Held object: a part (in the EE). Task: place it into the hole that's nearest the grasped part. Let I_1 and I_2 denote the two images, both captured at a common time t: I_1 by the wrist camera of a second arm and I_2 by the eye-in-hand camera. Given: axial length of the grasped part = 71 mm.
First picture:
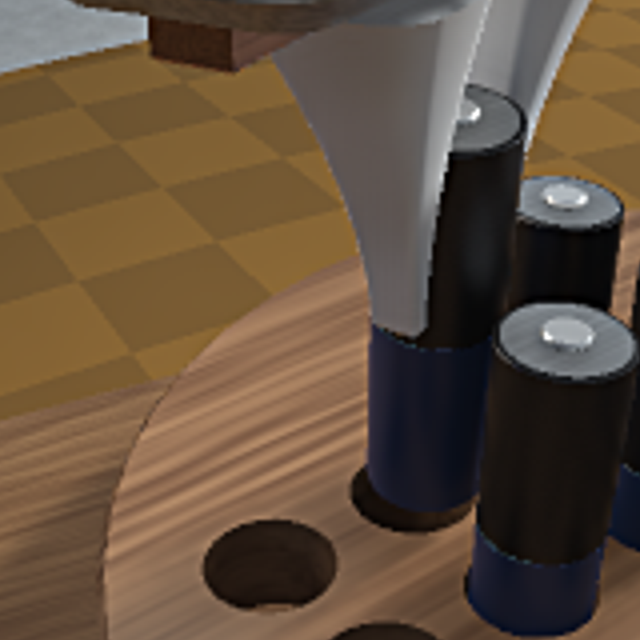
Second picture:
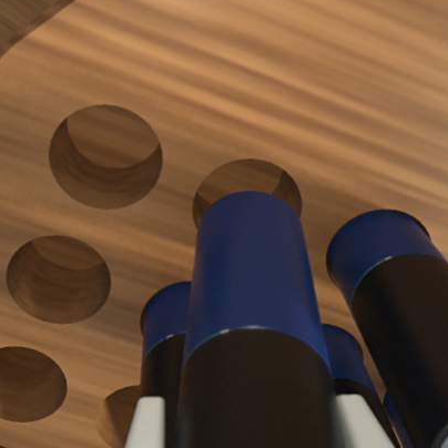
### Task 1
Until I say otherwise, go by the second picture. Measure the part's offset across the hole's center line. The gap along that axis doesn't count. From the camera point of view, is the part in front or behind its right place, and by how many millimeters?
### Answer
Behind, 2.4 mm
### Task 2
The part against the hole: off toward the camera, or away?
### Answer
away
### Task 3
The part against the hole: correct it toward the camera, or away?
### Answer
toward the camera
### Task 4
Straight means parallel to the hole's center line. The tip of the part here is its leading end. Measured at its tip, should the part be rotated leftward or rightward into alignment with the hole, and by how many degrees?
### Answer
Leftward, 7°
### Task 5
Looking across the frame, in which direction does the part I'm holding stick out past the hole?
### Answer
To the left.
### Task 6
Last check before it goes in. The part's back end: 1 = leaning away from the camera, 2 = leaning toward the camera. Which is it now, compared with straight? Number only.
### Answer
1
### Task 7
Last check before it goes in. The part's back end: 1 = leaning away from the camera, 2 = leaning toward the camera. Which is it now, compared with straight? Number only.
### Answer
1
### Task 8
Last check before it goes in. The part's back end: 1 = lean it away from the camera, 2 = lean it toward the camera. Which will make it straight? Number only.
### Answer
2
